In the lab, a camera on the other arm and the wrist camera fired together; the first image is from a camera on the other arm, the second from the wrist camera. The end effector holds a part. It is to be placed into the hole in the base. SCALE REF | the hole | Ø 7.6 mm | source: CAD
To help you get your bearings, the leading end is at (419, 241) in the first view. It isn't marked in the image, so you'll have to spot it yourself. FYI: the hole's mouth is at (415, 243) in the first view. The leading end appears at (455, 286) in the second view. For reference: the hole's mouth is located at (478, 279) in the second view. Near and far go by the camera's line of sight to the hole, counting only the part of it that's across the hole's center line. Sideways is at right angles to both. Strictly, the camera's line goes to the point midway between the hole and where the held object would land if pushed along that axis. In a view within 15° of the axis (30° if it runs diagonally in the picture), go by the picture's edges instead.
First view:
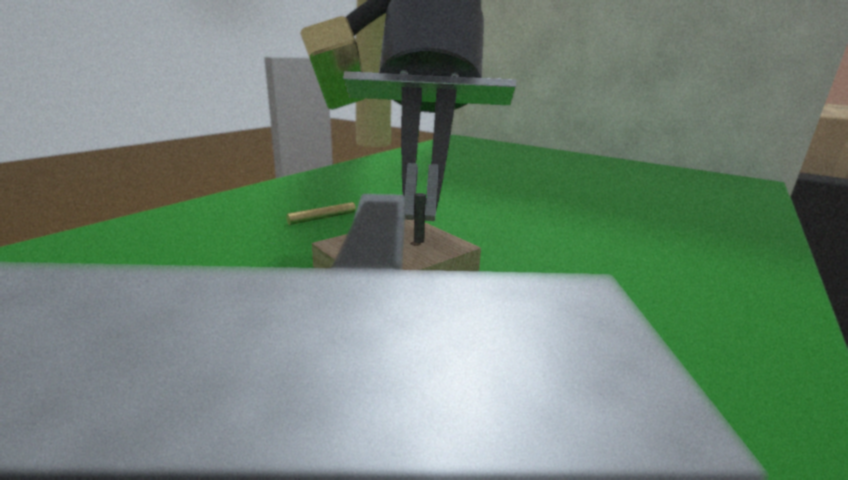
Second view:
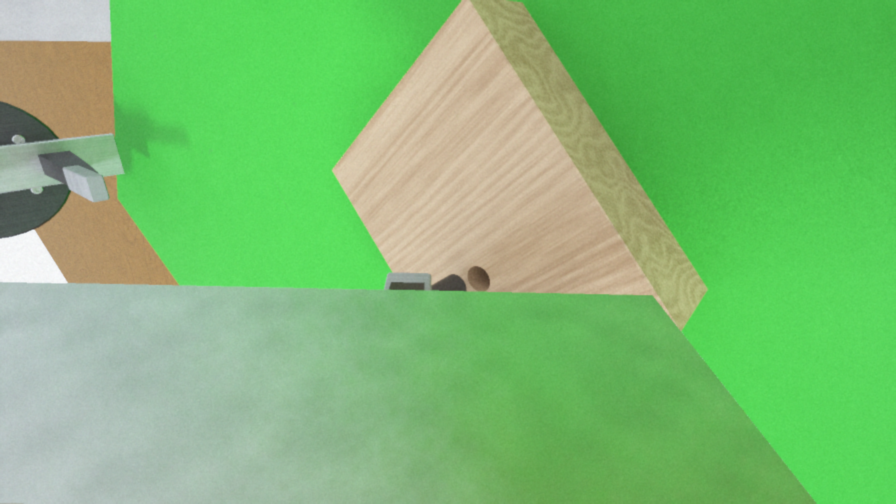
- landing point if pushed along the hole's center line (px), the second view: (464, 281)

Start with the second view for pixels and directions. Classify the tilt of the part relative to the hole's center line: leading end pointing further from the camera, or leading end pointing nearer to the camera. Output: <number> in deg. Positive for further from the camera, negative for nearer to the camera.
+2
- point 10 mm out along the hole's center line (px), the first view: (416, 229)
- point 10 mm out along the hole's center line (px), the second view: (455, 292)
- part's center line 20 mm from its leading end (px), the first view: (419, 212)

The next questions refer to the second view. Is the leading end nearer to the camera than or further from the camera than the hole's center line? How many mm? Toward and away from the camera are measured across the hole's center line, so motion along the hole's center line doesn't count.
further, 5.1 mm
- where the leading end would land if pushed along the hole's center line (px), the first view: (418, 246)
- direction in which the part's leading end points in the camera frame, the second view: [0.59, -0.32, 0.74]

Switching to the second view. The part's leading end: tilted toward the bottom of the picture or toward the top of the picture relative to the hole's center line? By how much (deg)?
up, 1°
